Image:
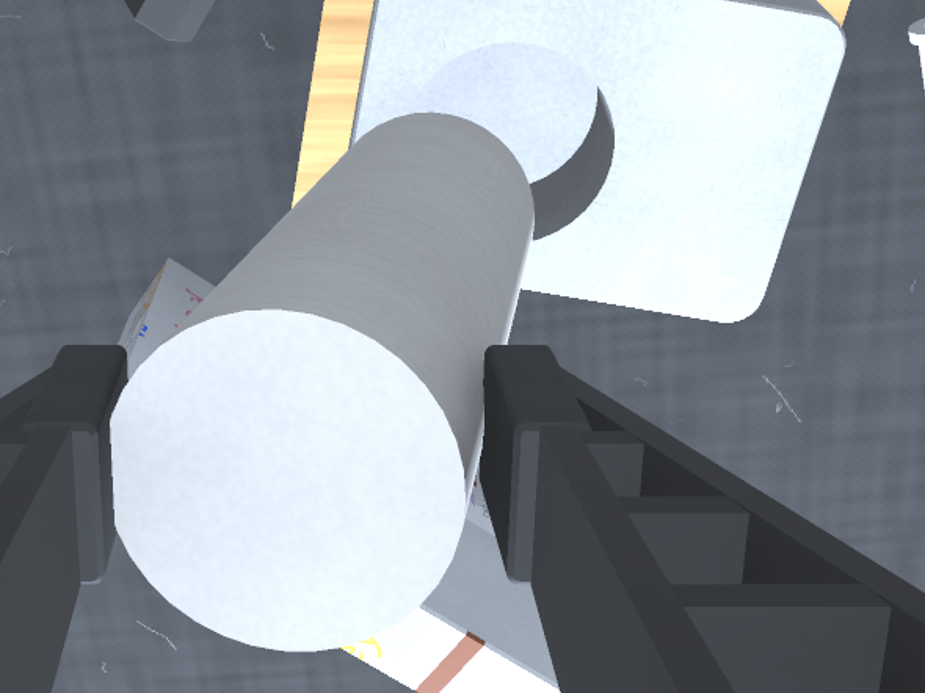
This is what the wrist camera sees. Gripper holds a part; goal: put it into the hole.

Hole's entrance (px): x=507, y=147
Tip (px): x=428, y=217
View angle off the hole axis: 19°
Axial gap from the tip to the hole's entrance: 14.5 mm
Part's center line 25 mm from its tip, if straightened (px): x=429, y=288
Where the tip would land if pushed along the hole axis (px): x=428, y=182
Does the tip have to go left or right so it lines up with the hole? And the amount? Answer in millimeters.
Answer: Right, 12.4 mm
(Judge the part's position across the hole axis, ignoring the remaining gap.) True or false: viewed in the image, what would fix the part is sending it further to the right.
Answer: True
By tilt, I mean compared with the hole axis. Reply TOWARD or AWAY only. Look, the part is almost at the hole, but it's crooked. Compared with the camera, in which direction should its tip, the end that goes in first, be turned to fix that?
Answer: TOWARD
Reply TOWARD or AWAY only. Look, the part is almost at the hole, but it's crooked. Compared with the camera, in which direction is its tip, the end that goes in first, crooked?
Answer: AWAY
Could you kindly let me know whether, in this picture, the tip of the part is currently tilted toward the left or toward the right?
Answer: The tip is tilted toward the right.
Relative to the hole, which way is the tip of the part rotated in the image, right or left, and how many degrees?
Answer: Right, 6 degrees
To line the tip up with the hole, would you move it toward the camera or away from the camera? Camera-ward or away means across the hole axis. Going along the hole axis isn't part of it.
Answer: Toward
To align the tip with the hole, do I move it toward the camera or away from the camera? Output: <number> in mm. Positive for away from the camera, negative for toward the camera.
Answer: -4.5
